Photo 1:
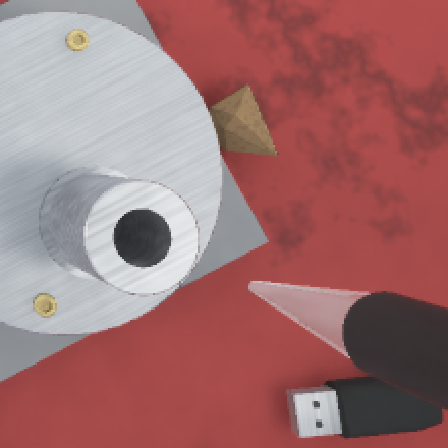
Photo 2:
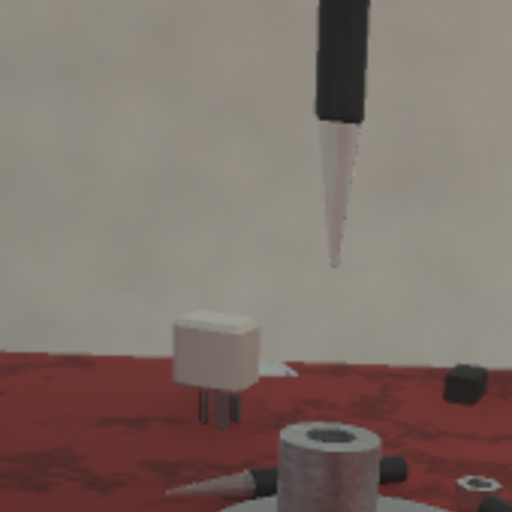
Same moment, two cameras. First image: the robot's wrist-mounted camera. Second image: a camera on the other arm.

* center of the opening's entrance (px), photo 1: (142, 237)
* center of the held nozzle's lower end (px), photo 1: (254, 286)
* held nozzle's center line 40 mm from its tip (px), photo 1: (432, 352)
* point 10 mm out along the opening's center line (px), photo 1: (160, 243)
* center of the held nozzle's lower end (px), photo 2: (333, 265)
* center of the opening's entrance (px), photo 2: (330, 435)
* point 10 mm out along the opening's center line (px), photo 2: (332, 396)
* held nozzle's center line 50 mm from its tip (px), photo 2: (343, 28)
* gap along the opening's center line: 42.2 mm
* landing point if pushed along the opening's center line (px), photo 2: (325, 439)
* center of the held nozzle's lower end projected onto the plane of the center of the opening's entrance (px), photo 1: (155, 251)

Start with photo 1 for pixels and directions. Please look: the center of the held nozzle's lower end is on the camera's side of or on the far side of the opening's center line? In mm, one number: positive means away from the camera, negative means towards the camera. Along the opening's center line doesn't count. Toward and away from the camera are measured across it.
+3.7
